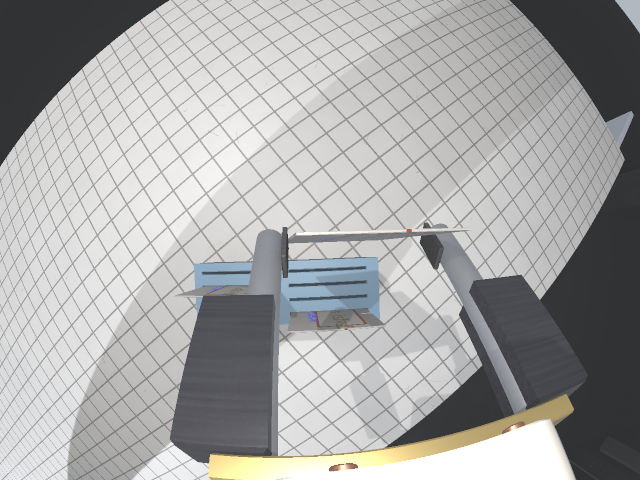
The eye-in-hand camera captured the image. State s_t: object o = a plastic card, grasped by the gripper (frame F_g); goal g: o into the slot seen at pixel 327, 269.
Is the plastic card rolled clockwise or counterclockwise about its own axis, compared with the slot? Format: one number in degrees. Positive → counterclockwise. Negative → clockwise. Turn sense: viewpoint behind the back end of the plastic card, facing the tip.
0

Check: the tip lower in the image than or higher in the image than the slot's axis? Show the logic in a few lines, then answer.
Tip at [333, 241], slot at [327, 269]
Gap along the axis ≈ 45.1 mm
Pushed straight in, it lands at [327, 244]
Its miss has a component of 25.6 px up in the image
Scale that way ≈ 1.43 px/mm
Offset = 25.6 / 1.43 = 17.9 mm
Final answer: Higher

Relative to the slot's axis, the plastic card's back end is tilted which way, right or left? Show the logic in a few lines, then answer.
Tip at [333, 241]
50 mm back along its center line: [358, 236]
If it were straight, that would be at [345, 235]
The difference has a component of 12.9 px right
At about 2.54 px/mm, that's 12.9 / 2.54 = 5.1 mm
Its back end leans asin(5.1 / 50) = 6° that way, so its tip points left
Final answer: Right

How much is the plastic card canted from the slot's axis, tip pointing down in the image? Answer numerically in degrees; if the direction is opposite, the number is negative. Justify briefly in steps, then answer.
Tip at [333, 241]
50 mm back along its center line: [358, 236]
If it were straight, that would be at [345, 235]
The difference has a component of 1.8 px down in the image
At about 2.57 px/mm, that's 1.8 / 2.57 = 0.7 mm
Its back end leans asin(0.7 / 50) = 1° that way, so its tip points up in the image
Final answer: -1
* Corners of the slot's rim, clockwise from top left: [289, 269], [365, 266], [365, 269], [289, 272]
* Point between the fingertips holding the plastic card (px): [357, 234]
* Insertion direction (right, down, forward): [-0.07, 0.06, 1.00]
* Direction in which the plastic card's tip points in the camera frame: [-0.17, 0.05, 0.98]
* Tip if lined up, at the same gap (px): [334, 273]
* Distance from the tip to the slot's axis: 18.0 mm
